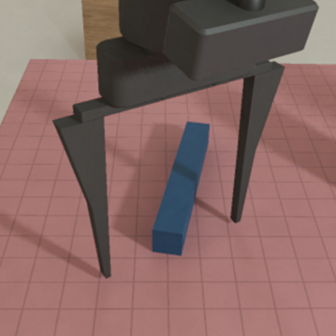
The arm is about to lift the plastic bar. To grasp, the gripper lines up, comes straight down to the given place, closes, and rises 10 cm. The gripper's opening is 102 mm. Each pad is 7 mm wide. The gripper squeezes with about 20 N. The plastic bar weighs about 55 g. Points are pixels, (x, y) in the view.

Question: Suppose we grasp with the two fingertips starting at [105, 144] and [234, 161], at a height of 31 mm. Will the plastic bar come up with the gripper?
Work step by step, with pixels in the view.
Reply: Way in: clear.
Between the pads: nothing. They close 11 mm short of it.
Answer: No
